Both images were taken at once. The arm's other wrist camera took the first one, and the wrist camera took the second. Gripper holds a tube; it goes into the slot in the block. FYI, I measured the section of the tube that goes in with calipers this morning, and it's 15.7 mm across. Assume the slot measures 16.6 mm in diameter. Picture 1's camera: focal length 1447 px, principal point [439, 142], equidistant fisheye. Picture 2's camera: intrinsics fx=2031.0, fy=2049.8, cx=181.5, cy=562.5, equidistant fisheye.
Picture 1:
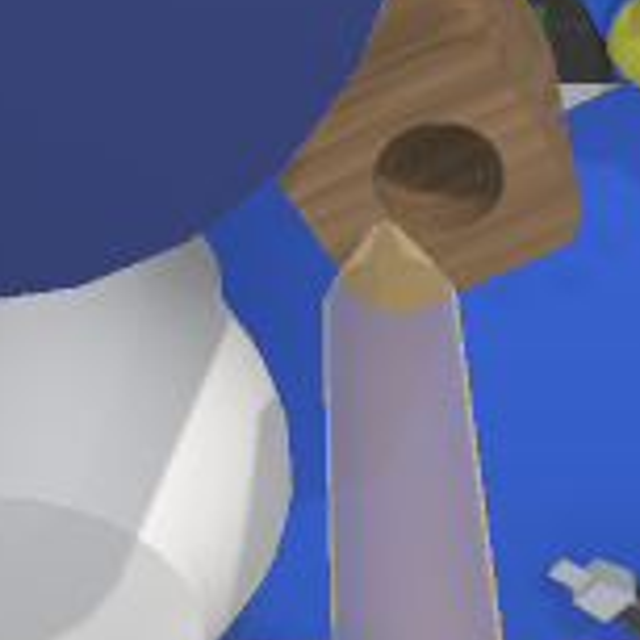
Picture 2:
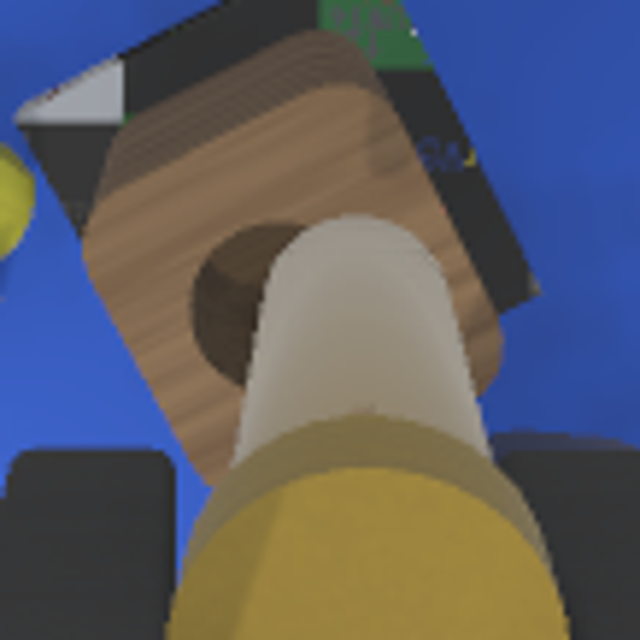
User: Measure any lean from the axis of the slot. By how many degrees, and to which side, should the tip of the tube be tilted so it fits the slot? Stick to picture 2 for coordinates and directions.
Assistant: 3° to the left
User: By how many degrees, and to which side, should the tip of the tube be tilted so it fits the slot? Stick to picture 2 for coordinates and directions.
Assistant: 3° to the left
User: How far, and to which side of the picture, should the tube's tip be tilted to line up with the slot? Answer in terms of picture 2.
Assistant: 3° to the left
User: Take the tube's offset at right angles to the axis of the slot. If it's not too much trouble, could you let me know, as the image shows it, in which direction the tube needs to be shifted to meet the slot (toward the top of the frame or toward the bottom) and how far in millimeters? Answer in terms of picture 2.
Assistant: Toward the bottom of the frame, 5 mm
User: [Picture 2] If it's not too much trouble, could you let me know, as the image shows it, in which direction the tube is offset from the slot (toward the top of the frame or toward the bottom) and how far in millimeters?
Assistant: Toward the top of the frame, 5 mm
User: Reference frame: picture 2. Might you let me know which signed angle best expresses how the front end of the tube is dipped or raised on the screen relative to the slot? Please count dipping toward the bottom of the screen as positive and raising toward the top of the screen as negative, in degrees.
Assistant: +3°
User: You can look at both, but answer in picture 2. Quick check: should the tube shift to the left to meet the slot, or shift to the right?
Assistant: It should shift to the left.
